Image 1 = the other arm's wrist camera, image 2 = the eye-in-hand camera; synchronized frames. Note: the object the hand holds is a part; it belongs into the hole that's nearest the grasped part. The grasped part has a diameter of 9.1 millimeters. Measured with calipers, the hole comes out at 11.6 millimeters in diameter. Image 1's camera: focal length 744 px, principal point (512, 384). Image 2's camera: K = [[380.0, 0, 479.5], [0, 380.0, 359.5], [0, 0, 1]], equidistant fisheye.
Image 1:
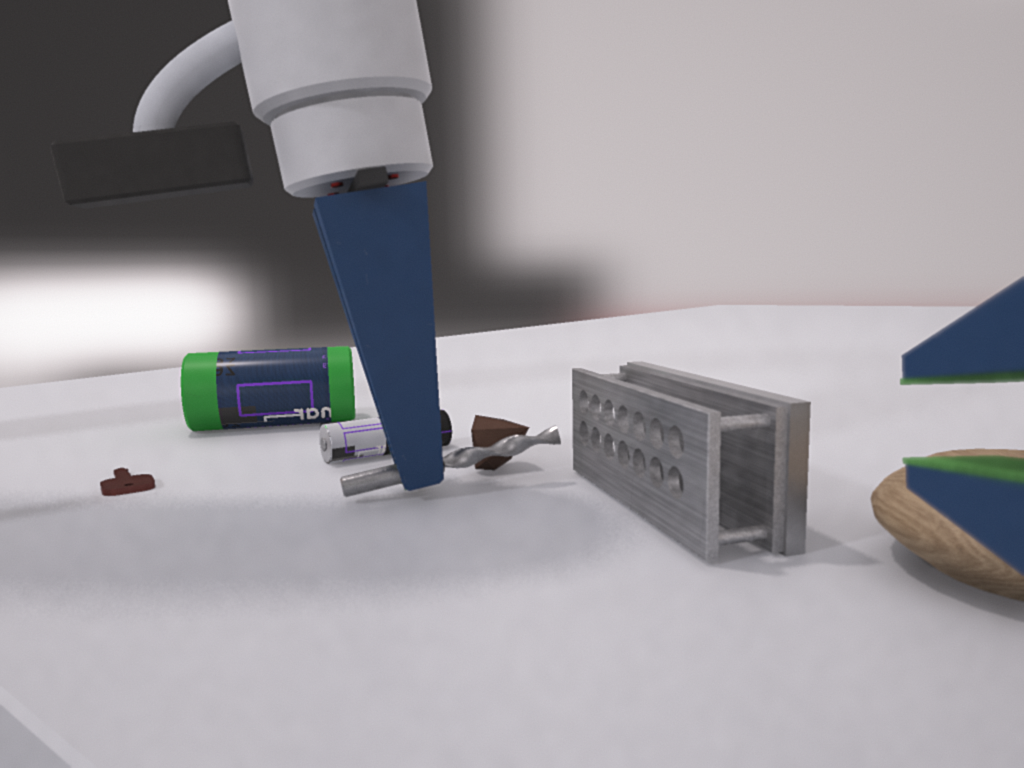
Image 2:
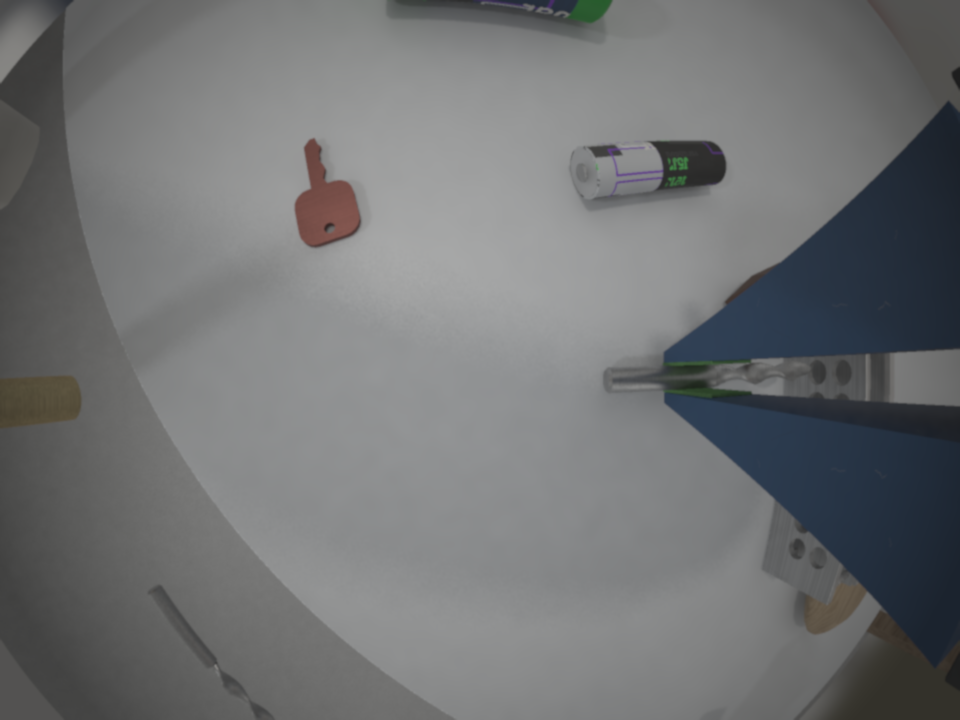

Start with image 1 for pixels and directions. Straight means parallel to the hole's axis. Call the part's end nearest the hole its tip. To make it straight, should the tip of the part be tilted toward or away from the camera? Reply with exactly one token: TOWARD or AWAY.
AWAY
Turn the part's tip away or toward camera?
away
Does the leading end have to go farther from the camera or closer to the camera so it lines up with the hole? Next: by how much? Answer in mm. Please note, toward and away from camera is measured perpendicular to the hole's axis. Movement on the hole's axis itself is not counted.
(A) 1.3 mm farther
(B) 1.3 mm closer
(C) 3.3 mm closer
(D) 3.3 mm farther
B
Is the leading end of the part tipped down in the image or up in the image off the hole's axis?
Up
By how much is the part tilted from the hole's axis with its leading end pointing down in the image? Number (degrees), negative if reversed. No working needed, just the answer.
-9
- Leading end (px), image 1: (558, 434)
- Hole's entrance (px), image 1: (584, 433)
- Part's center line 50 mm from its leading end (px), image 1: (454, 460)
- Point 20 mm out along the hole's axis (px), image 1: (543, 436)
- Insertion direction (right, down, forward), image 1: [0.96, -0.06, 0.27]
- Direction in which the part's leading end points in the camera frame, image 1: [0.95, -0.21, 0.24]
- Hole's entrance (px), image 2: (816, 372)
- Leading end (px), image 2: (804, 370)
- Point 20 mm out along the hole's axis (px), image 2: (795, 374)
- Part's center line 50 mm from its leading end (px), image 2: (722, 375)
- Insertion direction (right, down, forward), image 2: [0.99, -0.02, 0.14]
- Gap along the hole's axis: 12.2 mm
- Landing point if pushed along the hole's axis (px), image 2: (816, 369)
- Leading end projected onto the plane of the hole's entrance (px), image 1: (582, 432)
